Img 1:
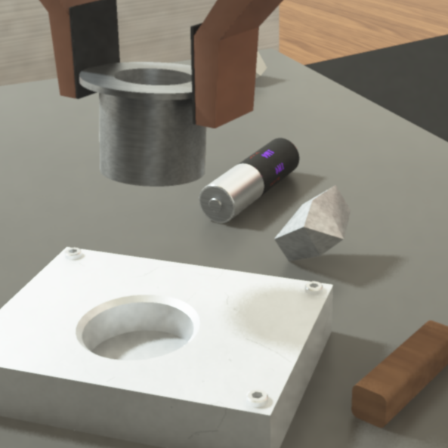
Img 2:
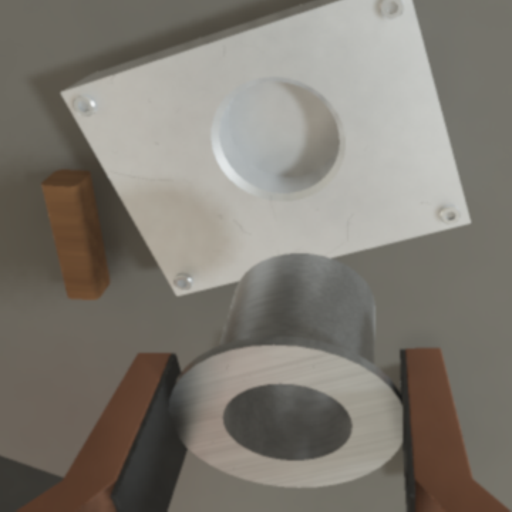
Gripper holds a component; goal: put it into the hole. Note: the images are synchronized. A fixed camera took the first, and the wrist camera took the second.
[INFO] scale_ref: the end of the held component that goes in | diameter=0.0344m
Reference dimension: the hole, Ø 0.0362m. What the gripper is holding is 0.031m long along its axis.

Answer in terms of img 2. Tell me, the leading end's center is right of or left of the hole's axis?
Right
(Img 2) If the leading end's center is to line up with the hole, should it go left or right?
Left
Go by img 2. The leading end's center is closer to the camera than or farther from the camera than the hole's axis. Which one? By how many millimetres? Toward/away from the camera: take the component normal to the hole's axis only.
Farther, 20.8 mm
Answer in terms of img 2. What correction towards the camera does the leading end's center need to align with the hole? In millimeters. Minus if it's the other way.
20.8
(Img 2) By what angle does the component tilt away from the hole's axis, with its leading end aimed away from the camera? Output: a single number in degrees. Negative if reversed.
-6
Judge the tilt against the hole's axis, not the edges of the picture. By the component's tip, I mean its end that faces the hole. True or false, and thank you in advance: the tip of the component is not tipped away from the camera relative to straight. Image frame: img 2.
True
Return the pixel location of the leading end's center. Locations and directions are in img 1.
(152, 169)
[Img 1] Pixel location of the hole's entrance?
(138, 325)
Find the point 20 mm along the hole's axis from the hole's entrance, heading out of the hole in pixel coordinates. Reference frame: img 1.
(133, 271)
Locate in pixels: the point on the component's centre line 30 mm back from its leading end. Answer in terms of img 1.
(154, 79)
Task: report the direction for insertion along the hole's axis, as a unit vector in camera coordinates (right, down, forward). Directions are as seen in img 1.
[0.00, 0.89, 0.45]
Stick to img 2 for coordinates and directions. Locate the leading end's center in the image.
(304, 306)
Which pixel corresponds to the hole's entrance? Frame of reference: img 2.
(278, 142)
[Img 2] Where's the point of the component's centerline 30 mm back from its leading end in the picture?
(288, 419)
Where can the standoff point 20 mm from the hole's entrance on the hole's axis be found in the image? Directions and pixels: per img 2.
(266, 172)
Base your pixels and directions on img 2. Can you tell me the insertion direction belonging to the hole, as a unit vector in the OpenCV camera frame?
[0.03, -0.44, 0.90]
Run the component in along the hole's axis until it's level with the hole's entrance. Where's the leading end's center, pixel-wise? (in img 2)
(320, 216)
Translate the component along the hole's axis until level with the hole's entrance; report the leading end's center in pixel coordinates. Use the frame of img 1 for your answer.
(160, 283)
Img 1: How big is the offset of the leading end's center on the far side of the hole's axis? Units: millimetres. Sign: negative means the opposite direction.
26.3
